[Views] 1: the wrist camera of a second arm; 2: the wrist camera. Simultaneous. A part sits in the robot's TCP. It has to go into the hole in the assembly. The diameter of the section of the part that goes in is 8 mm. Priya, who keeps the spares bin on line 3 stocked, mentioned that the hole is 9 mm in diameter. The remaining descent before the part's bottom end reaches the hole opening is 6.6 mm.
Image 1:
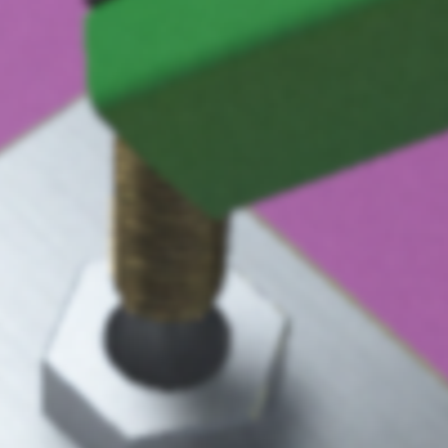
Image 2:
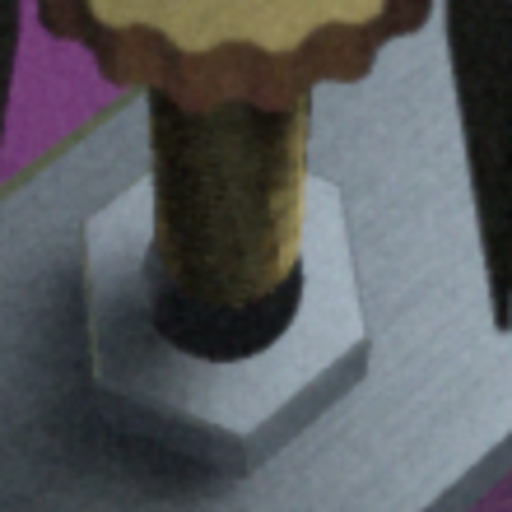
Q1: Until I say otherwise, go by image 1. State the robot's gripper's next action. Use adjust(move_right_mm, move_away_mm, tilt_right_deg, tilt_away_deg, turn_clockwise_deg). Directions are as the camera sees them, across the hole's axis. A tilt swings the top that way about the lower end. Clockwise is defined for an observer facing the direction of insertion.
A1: adjust(0.1, -0.3, 0, 0, 0)
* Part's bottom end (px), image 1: (168, 277)
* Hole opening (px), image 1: (167, 337)
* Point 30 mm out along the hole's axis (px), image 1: (181, 53)
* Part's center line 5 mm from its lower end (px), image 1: (170, 232)
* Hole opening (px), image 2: (222, 278)
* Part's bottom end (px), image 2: (227, 232)
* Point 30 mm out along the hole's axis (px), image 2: (222, 48)
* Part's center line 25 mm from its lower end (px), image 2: (230, 31)
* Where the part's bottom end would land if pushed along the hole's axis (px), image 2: (227, 276)
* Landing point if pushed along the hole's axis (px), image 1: (165, 334)
